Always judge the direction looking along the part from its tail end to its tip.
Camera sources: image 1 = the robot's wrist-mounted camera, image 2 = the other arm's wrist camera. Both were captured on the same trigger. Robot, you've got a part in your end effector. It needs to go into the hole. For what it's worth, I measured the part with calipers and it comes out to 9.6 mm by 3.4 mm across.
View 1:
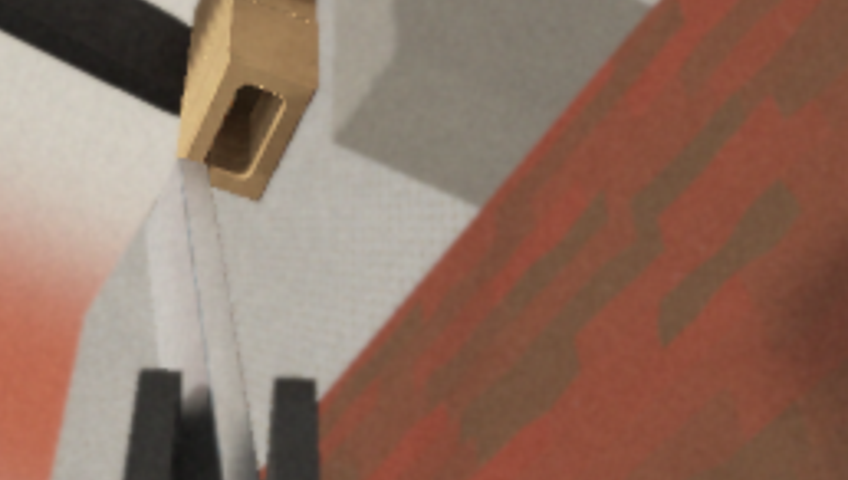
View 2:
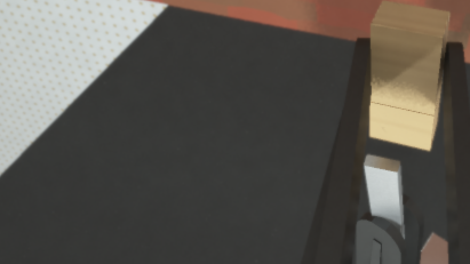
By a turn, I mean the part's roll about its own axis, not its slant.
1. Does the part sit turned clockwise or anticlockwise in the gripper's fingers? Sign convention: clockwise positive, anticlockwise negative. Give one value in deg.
20

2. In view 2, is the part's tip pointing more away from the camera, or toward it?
Toward

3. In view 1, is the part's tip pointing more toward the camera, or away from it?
Away
